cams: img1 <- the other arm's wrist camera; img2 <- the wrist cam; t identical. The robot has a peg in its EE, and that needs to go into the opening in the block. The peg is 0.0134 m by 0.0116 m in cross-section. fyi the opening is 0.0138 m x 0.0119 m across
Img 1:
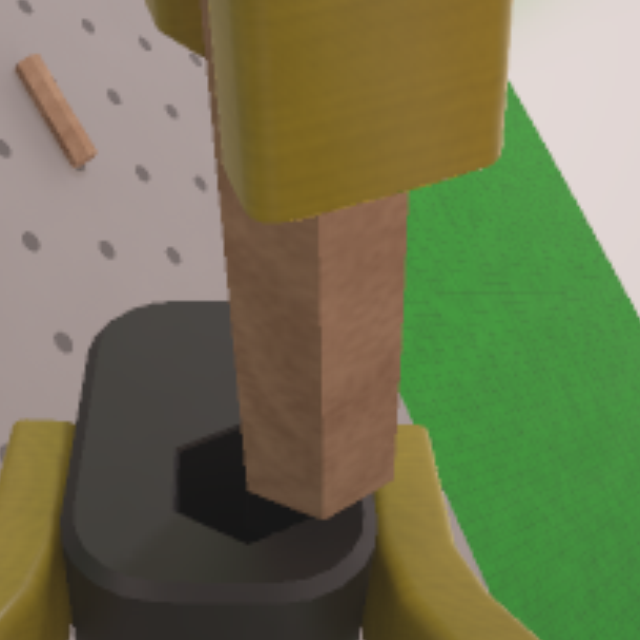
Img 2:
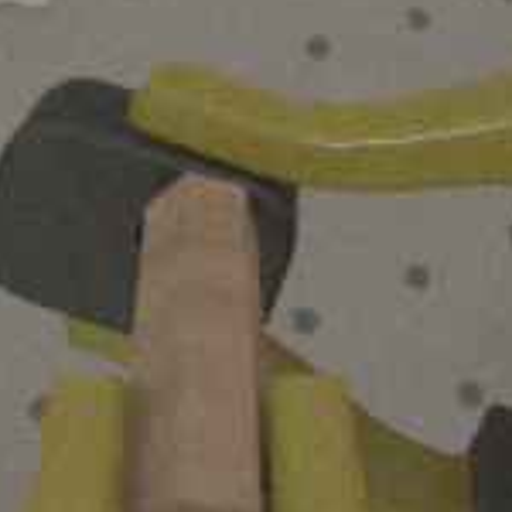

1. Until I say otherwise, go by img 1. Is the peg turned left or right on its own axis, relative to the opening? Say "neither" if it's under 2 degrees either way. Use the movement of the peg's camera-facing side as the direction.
neither

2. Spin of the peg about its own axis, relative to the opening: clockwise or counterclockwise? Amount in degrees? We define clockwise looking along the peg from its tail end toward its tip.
Counterclockwise, 1 degree

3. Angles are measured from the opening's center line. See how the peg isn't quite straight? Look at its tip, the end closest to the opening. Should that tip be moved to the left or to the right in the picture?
Left

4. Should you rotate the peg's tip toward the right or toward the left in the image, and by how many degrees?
Toward the left, 4°

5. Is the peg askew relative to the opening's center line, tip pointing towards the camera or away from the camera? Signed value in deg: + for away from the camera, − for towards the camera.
+7

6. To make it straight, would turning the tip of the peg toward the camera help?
Yes

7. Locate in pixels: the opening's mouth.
(248, 479)

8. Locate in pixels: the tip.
(317, 453)

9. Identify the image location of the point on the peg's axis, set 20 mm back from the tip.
(313, 282)

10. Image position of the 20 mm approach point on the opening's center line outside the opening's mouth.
(255, 294)

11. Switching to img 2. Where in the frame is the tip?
(201, 220)

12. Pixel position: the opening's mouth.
(190, 248)

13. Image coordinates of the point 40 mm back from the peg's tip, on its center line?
(199, 448)

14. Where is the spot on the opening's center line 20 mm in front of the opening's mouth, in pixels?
(170, 328)

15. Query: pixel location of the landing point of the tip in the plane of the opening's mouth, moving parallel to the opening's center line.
(204, 209)

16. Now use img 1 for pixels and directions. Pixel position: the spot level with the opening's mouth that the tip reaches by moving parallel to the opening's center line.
(315, 479)
